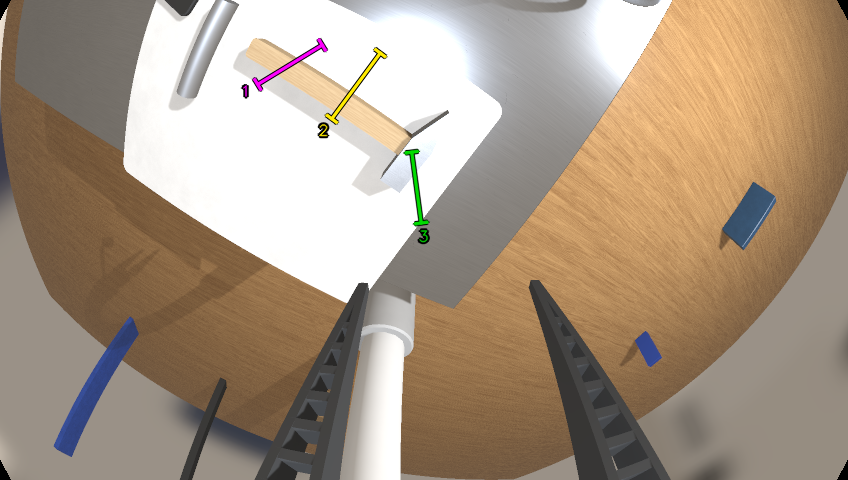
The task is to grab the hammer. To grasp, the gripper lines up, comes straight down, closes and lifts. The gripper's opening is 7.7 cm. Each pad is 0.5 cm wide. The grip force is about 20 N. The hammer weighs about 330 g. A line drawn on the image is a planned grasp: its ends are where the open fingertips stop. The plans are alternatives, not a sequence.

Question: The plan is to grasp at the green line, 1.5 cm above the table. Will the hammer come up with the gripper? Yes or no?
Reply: No

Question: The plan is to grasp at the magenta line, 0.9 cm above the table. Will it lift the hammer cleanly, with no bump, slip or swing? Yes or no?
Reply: No
